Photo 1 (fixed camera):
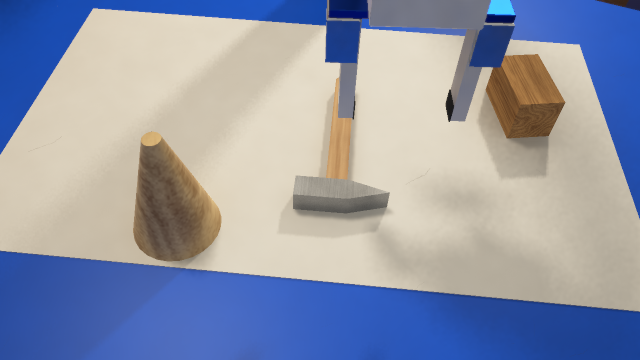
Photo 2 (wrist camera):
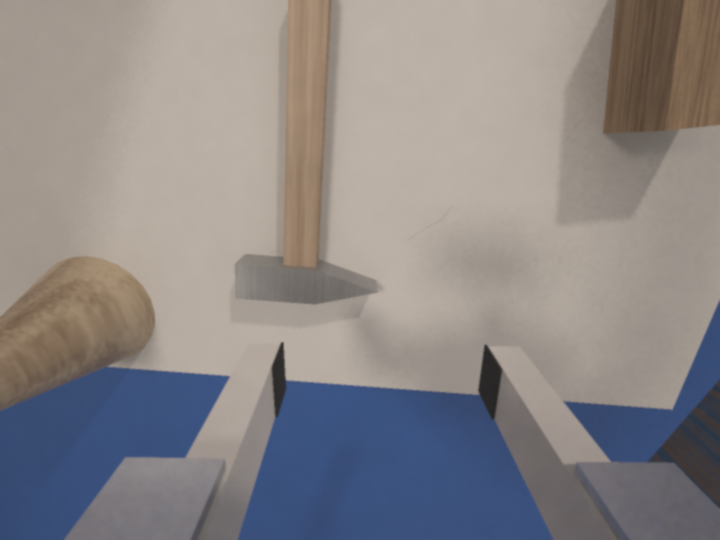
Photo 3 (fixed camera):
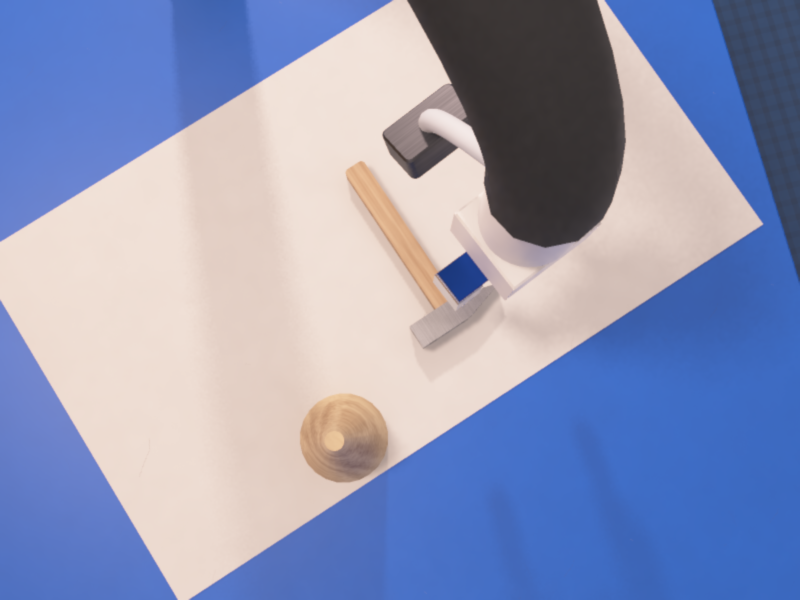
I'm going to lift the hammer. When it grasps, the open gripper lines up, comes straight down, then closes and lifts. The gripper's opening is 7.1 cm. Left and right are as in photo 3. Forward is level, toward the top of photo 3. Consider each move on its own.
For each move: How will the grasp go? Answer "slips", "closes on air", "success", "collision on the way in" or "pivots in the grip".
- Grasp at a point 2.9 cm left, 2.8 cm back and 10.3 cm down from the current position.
collision on the way in
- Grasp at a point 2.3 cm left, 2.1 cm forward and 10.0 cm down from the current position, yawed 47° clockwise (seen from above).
collision on the way in
